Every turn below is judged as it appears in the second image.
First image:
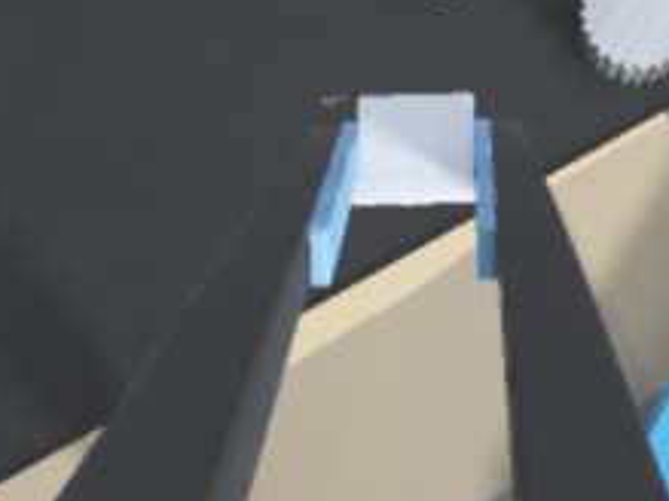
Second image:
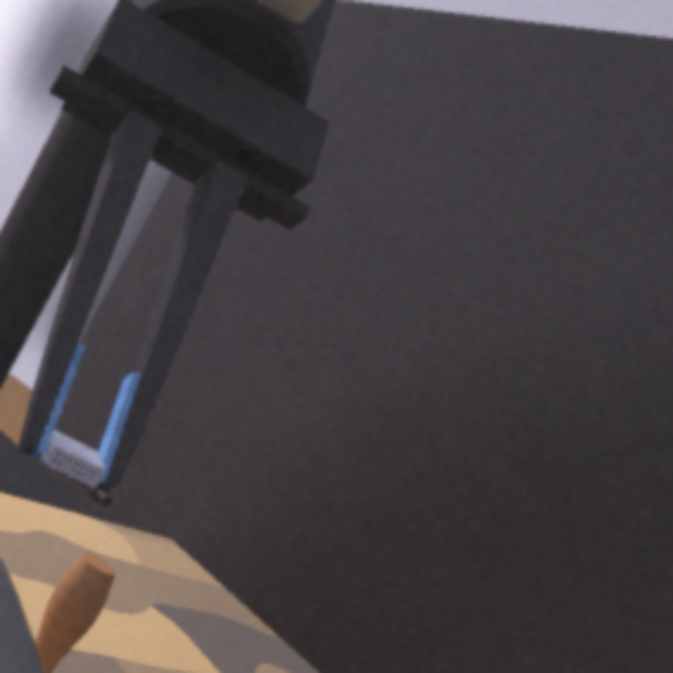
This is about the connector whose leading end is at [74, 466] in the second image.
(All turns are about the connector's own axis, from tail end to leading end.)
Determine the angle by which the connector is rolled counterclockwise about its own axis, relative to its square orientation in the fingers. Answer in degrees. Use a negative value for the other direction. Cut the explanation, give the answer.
0
